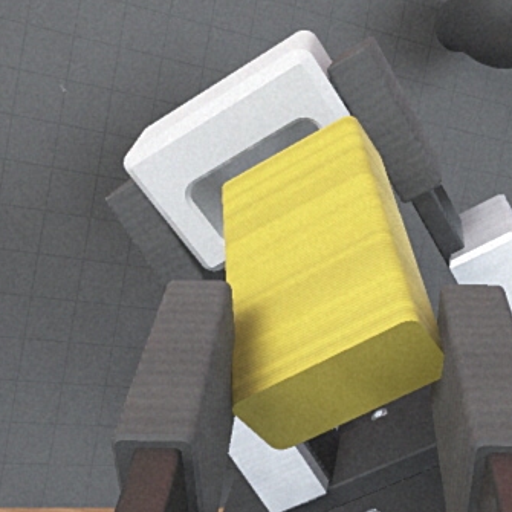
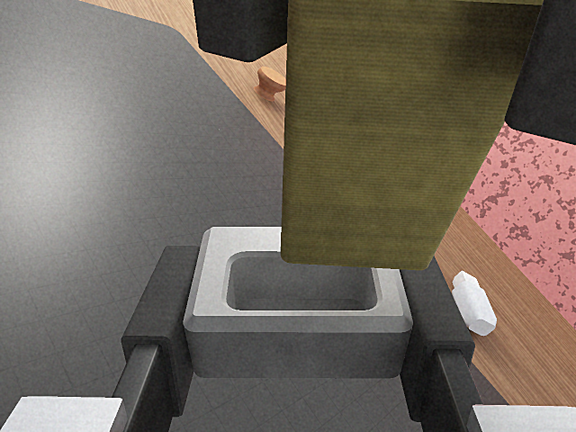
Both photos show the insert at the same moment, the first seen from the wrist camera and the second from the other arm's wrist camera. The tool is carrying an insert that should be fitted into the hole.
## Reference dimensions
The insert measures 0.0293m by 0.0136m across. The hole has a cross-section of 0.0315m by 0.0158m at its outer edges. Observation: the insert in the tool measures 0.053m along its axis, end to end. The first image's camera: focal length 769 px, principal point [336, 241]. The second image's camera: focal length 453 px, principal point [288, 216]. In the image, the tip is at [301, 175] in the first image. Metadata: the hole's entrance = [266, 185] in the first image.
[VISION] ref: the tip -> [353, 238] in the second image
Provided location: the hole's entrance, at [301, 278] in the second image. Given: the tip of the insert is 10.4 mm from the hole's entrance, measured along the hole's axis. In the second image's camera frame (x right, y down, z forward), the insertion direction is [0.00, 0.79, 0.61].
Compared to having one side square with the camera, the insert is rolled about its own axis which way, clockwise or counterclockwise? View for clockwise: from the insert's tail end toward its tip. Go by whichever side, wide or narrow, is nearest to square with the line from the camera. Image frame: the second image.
Counterclockwise
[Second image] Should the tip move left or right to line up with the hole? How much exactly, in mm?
Left, 10.2 mm
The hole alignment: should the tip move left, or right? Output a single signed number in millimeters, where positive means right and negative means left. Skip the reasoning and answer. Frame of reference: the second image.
-10.2
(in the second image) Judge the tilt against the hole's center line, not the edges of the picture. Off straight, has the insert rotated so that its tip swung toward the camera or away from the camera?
Away from the camera
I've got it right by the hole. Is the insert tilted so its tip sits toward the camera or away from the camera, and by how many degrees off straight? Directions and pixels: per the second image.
Tip away from the camera, 15°
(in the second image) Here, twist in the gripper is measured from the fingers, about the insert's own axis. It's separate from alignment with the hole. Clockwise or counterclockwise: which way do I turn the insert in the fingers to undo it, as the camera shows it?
clockwise
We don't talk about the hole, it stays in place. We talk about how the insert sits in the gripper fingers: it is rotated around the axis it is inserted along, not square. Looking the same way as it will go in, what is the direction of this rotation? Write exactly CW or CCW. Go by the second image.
CCW
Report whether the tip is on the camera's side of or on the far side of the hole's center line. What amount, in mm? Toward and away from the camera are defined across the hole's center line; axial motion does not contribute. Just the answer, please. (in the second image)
Far side, 2.5 mm
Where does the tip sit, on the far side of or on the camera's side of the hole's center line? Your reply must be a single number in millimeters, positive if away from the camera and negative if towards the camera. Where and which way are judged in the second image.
2.5
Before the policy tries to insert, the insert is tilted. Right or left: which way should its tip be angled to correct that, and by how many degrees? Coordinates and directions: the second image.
Right, 4 degrees
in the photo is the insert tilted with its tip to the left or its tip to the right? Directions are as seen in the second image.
left
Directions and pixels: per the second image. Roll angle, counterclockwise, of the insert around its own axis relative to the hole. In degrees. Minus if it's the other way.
-2
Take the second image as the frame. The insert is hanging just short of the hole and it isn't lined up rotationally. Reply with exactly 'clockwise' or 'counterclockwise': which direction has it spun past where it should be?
clockwise
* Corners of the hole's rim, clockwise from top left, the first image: [183, 191], [309, 115], [351, 178], [227, 248]
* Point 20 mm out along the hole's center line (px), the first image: [255, 229]
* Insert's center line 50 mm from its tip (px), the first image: [339, 375]
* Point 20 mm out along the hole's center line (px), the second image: [303, 203]
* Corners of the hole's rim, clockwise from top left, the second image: [231, 254], [369, 254], [380, 307], [223, 307]
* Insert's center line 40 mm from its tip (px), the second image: [397, 67]
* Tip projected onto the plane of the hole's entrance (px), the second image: [349, 274]
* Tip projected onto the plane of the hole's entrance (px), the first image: [305, 155]
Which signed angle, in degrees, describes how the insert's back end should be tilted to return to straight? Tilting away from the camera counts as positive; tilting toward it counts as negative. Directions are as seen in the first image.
-9°
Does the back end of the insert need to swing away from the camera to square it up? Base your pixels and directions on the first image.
No
